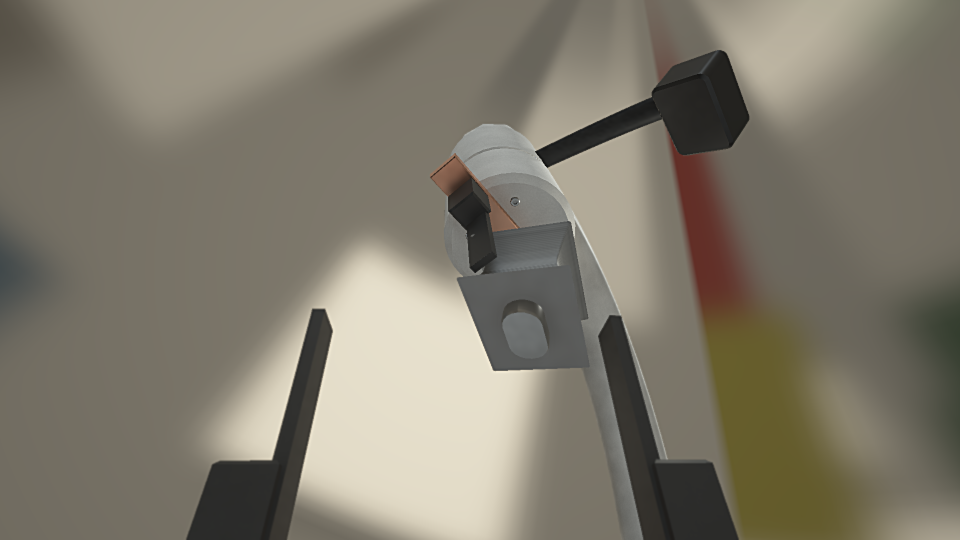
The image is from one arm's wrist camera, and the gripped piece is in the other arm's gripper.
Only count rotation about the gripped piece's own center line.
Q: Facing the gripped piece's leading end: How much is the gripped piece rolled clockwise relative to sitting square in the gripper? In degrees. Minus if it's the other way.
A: +23
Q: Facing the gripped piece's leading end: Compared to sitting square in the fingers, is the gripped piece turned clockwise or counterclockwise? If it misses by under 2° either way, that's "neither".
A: Clockwise
